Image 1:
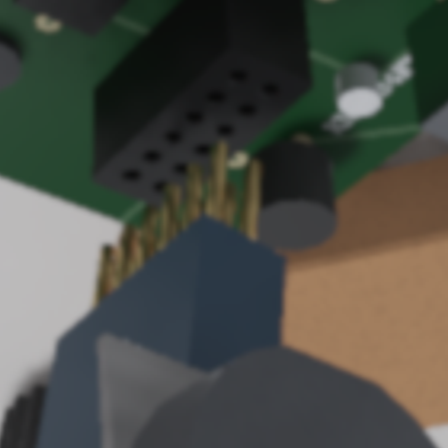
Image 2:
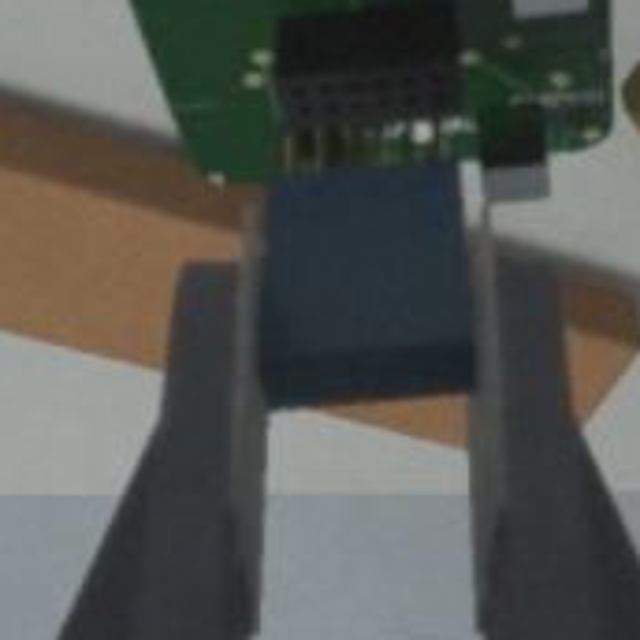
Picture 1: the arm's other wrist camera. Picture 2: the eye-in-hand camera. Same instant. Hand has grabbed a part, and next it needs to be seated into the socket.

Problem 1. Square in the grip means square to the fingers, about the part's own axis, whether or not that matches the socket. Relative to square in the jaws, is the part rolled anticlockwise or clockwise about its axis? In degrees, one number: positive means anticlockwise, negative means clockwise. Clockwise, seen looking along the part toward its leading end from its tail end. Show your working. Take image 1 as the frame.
Across its leading end, its midline runs from (155, 195) to (200, 220)
Square in the fingers, that would run from (157, 194) to (197, 221)
So it's rolled about 8° anticlockwise
Final answer: 8
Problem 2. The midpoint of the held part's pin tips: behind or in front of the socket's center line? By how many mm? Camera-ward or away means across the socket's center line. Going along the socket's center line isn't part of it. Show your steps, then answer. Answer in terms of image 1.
Image 1: leading end at (177, 208), socket at (198, 134)
Image 2: leading end at (367, 137), socket at (369, 96)
Let g be the gap along the axis, d the offset away from image 1's camera, and s the offset to the right in image 1
s ≈ -1.5 mm
In image 1 it looks 4.7 mm out along the axis: 0.79 g + 0.62 d + 0.01 s = 4.7
In image 2 it looks -0.2 mm across the axis (right is positive): -0.72 d + 0.7 s = -0.2
Solving: g = 6.9 mm, d = -1.2 mm
Final answer: in front, 1.2 mm
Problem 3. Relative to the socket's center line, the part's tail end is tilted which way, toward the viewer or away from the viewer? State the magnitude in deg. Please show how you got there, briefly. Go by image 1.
If it were straight, the part would be seen about 54° from end-on
It's seen about 48° from end-on
Its tail end leans 54 - 48 = 6° toward the viewer, so its leading end points away from the viewer
Final answer: toward, 6°
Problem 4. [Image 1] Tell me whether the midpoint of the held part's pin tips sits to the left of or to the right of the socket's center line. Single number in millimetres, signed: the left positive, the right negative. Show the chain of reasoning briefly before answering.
Leading end at (177, 208), socket at (198, 134)
Gap along the axis ≈ 7.0 mm
Pushed straight in, it lands at (175, 124)
Its miss has a component of 22.8 px to the left
Scale that way ≈ 14.8 px/mm
Offset = 22.8 / 14.8 = 1.5 mm
Final answer: 1.5
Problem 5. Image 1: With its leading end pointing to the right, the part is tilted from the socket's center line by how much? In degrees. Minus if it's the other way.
6
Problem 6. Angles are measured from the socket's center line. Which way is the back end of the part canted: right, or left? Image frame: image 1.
It's canted left.
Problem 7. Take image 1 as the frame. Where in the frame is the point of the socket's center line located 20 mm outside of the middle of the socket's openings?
(208, 394)
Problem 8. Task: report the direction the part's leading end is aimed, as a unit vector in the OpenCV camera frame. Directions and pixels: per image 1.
[0.15, -0.68, 0.71]
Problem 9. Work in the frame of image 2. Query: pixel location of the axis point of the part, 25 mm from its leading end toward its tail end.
(367, 342)
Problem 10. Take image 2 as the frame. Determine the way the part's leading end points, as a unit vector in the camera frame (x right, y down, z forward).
[-0.03, -0.68, 0.73]
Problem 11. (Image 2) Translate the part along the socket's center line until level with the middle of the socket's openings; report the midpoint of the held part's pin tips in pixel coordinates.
(367, 81)
